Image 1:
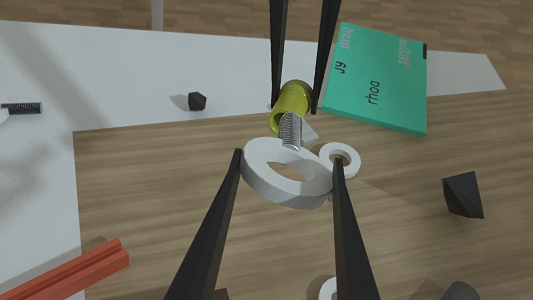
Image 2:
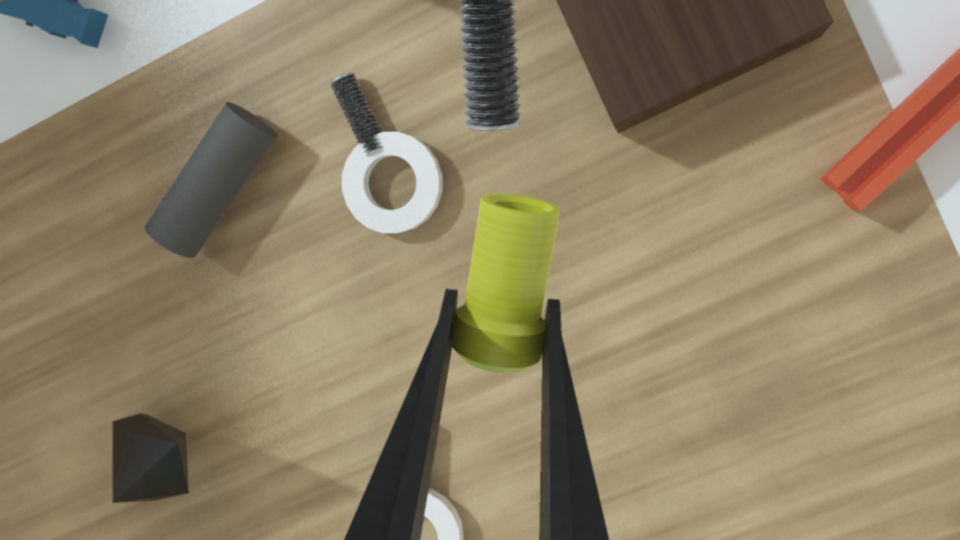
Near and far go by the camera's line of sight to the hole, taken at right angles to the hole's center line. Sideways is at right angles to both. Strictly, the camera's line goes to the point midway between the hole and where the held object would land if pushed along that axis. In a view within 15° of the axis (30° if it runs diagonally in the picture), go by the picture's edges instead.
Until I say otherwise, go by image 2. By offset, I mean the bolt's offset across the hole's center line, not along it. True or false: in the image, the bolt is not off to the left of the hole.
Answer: False

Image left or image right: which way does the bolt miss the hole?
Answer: Image left

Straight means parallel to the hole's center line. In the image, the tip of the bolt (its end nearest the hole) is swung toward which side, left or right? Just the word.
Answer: right

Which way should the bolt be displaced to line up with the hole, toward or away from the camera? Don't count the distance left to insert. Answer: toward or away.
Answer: away

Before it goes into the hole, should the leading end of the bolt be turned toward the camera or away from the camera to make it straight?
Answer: toward

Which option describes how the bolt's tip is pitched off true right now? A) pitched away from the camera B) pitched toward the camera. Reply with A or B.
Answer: A
